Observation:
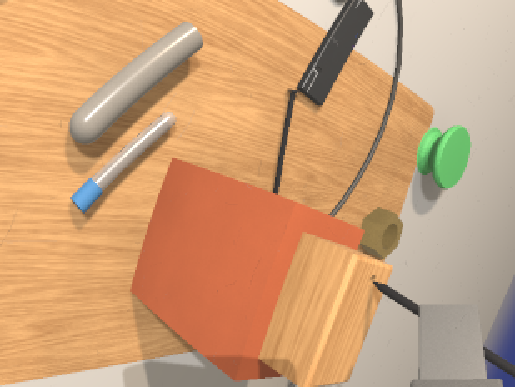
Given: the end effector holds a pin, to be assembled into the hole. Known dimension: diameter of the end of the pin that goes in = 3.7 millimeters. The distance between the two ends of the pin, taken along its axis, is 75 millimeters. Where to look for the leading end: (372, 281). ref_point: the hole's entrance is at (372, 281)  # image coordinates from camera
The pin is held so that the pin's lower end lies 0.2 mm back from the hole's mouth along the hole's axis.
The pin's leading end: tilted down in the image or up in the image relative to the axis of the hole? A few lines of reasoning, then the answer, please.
Leading end at (372, 281)
50 mm back along its center line: (475, 347)
If it were straight, that would be at (482, 332)
The difference has a component of 16.9 px down in the image
At about 2.75 px/mm, that's 16.9 / 2.75 = 6.1 mm
Its back end leans asin(6.1 / 50) = 7° that way, so its leading end points up in the image
Answer: Up
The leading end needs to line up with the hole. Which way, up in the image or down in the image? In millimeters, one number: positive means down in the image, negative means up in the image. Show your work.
Leading end at (372, 281), hole at (372, 281)
Gap along the axis ≈ 0.2 mm
Pushed straight in, it lands at (372, 281)
Its miss has a component of 0.2 px up in the image
Scale that way ≈ 2.47 px/mm
Offset = 0.2 / 2.47 = 0.1 mm
Answer: 0.1
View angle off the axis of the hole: 60 degrees
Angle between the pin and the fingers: 53 degrees
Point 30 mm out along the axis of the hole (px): (435, 310)
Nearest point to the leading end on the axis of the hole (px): (372, 281)
